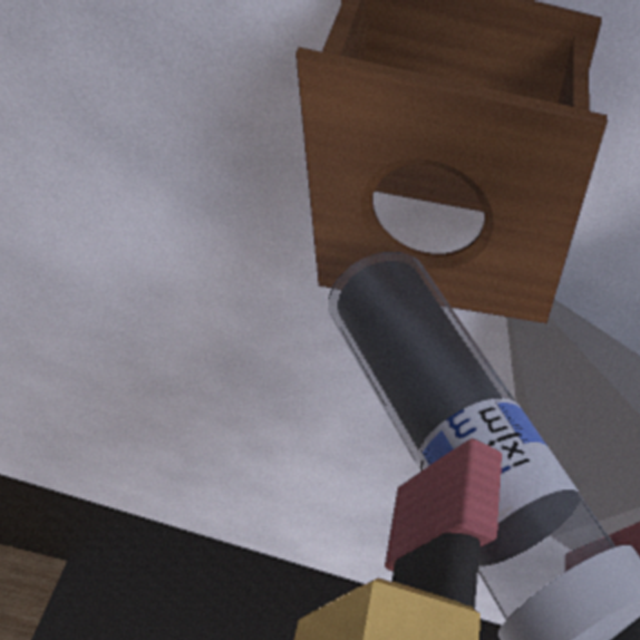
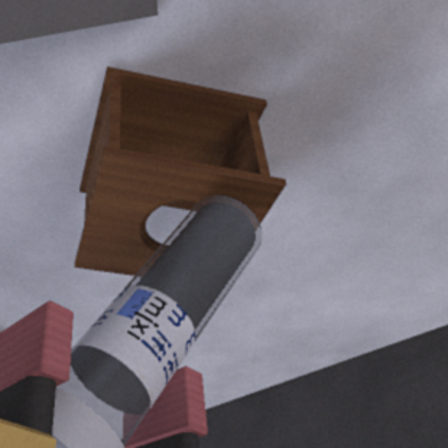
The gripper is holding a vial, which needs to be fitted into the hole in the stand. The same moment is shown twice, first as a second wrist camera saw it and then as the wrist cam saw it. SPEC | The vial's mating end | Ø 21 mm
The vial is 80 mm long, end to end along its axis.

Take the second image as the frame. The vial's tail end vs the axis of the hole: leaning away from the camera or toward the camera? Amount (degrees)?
13.6° toward
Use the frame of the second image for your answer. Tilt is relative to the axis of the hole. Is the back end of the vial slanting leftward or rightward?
It slants leftward.
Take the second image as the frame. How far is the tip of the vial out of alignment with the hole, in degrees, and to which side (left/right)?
30.3 degrees, right
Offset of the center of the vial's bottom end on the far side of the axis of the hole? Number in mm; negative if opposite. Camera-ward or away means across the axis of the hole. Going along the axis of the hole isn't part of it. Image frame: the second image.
-8.6
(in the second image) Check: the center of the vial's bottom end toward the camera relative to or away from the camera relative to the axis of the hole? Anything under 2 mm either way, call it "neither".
toward
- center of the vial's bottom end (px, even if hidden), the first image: (376,290)
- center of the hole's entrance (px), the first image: (427,218)
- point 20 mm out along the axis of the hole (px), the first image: (414,290)
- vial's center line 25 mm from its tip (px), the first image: (433,380)
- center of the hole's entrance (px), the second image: (181,229)
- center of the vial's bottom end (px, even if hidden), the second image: (227,226)
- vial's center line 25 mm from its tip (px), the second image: (184,282)
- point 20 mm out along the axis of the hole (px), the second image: (185,283)
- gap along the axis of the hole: 8.4 mm
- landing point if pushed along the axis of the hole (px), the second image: (224,204)
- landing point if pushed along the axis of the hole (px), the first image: (383,262)
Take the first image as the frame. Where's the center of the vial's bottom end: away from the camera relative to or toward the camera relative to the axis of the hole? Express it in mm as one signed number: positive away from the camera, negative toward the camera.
14.1
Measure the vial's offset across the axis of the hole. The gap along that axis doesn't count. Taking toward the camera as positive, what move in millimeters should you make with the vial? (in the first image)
14.1 mm
